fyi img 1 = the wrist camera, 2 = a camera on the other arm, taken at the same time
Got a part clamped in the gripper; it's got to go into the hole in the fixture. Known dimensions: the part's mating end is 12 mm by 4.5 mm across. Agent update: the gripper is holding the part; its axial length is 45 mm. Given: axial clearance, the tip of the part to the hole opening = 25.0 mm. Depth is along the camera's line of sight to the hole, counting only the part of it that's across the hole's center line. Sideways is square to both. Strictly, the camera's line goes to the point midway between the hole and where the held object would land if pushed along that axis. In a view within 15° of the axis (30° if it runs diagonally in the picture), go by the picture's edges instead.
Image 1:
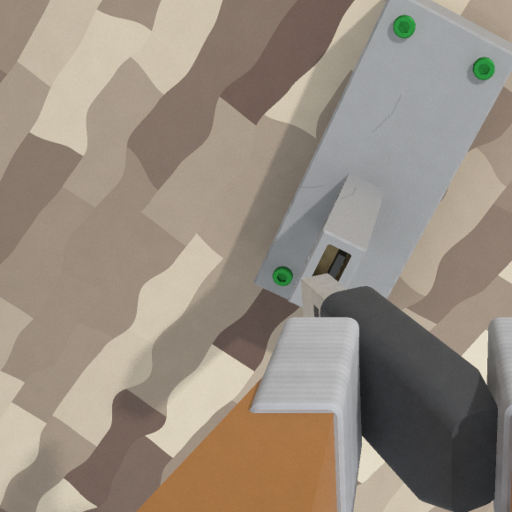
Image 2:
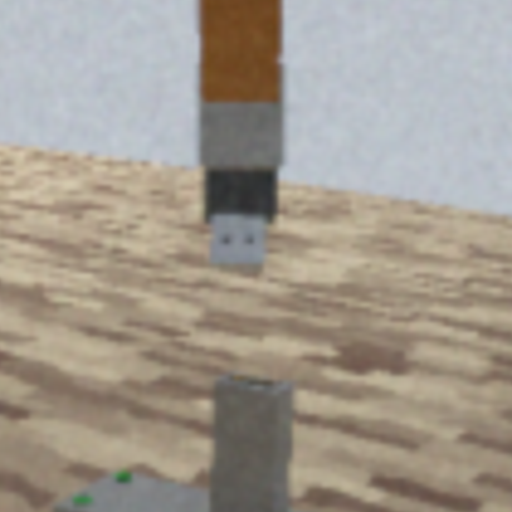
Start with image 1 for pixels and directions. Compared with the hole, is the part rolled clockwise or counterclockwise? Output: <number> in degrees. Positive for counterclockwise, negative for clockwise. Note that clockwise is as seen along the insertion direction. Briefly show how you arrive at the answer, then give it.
Across its tip, its midline runs from (302, 314) to (329, 308)
Matched to the hole, that would run from (303, 308) to (328, 314)
So it's rolled about 27° counterclockwise
Final answer: 27

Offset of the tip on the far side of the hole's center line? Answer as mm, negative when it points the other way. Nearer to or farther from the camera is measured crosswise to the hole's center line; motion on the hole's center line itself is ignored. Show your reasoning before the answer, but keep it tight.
Image 1: tip at (316, 311), hole at (326, 276)
Image 2: tip at (237, 268), hole at (254, 381)
Let g be the gap along the axis, d the offset away from image 1's camera, and s the offset to the right in image 1
s ≈ 0.6 mm
In image 1 it looks 5.5 mm out along the axis: 0.43 g + 0.9 d = 5.5
In image 2 it looks 24.7 mm out along the axis: 0.96 g - 0.1 d + 0.27 s = 24.7
Solving: g = 25.0 mm, d = -5.8 mm
Final answer: -5.8

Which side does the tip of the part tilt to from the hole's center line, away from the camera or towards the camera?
Away
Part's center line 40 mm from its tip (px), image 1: (453, 439)
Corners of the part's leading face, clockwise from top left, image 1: (300, 278), (328, 272), (331, 343), (304, 350)
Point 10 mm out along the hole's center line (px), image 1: (317, 299)
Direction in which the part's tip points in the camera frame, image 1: [-0.50, -0.30, 0.81]
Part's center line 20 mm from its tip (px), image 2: (240, 186)
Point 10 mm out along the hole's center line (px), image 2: (256, 338)
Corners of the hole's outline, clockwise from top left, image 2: (225, 379), (235, 374), (283, 383), (274, 388)
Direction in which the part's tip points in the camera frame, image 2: [0.01, 0.96, -0.28]
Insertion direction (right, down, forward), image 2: [-0.08, 0.96, 0.27]
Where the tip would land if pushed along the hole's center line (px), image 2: (232, 377)
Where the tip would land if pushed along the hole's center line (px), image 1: (339, 251)
